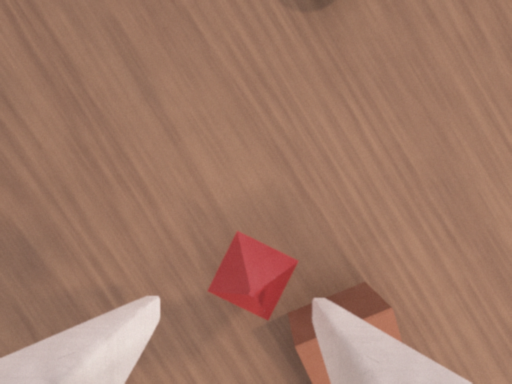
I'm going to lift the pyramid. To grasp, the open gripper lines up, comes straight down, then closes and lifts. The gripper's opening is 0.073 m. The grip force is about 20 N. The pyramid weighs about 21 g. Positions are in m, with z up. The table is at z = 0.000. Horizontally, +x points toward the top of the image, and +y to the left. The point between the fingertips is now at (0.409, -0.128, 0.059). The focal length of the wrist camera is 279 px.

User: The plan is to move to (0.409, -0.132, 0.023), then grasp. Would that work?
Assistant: No

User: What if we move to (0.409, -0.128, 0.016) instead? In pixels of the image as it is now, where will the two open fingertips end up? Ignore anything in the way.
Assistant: (183, 276) and (299, 277)

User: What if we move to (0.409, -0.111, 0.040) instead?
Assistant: (141, 292) and (274, 294)
